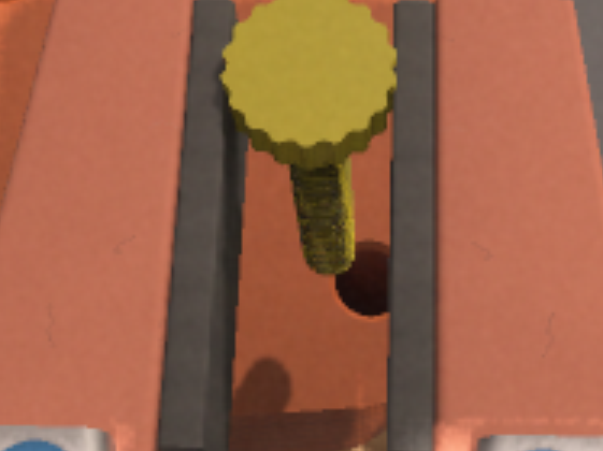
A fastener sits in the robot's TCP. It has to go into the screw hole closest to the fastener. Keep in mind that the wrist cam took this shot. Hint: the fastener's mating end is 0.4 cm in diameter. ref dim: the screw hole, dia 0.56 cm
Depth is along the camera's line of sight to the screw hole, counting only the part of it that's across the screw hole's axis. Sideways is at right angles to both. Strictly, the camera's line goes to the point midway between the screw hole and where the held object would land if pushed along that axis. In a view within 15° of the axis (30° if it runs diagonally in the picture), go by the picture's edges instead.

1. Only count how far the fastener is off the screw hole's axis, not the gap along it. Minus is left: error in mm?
-3.9 mm
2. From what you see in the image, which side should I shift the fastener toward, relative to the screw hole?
The right
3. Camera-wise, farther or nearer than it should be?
Nearer
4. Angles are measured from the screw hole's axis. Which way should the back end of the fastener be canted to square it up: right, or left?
It should be canted right.
